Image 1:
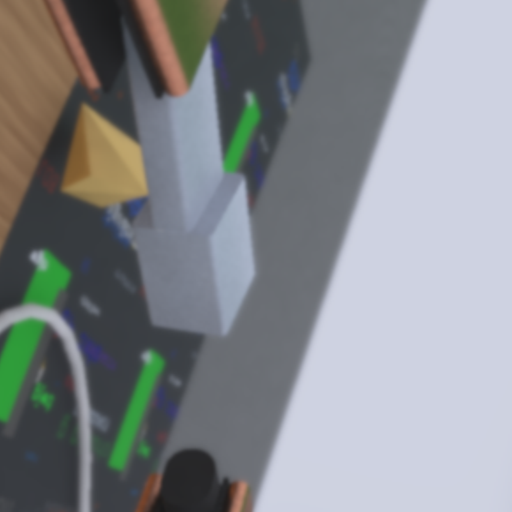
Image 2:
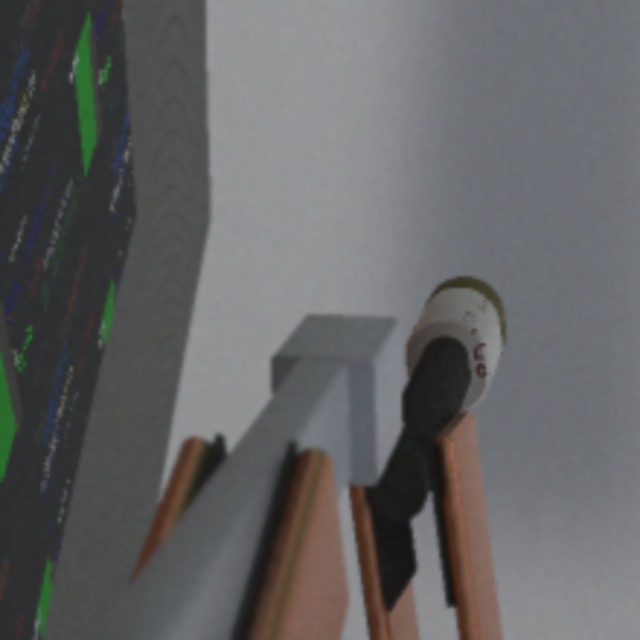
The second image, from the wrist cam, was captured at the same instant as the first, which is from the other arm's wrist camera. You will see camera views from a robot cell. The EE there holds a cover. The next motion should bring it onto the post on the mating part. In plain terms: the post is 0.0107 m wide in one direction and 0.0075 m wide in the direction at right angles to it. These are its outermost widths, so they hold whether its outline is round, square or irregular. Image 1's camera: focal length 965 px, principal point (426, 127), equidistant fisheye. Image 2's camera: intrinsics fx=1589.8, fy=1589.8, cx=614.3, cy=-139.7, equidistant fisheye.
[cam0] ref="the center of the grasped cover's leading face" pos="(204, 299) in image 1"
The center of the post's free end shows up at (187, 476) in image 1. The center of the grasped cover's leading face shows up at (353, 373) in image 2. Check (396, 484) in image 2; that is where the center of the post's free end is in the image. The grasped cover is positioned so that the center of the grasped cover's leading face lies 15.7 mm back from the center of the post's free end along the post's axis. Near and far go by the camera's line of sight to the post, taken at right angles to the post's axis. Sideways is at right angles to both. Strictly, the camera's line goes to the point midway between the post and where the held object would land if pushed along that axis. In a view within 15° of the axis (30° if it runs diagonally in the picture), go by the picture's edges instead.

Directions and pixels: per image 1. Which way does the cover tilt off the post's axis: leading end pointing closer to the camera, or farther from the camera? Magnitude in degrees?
0°
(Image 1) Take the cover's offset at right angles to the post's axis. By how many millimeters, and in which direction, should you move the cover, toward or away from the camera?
19 mm toward the camera
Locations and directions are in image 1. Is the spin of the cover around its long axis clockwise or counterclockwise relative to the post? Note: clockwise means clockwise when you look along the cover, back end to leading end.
clockwise
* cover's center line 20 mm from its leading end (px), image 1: (187, 184)
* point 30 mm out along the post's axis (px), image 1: (152, 319)
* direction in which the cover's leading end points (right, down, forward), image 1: [-0.02, 0.86, 0.51]
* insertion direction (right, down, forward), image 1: [-0.02, 0.86, 0.51]
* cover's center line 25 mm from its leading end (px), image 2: (309, 444)
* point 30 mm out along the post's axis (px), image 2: (355, 578)
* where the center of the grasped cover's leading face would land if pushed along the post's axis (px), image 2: (376, 337)
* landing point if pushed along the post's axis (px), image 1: (217, 374)
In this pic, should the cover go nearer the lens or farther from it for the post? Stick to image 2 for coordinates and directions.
Farther
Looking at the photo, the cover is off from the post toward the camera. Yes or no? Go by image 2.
Yes
